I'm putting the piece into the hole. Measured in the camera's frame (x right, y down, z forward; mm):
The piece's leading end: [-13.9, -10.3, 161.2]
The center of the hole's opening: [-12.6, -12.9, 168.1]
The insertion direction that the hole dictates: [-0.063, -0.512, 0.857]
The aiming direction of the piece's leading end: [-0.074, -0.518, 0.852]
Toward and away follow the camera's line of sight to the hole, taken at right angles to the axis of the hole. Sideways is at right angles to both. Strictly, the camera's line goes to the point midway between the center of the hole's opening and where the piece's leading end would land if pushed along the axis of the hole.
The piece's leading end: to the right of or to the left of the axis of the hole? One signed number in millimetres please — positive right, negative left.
-1.9
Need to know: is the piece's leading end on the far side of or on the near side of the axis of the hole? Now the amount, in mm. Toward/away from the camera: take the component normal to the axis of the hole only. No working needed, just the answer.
near side, 1.2 mm
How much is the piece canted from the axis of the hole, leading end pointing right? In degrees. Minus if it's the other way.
-0.6
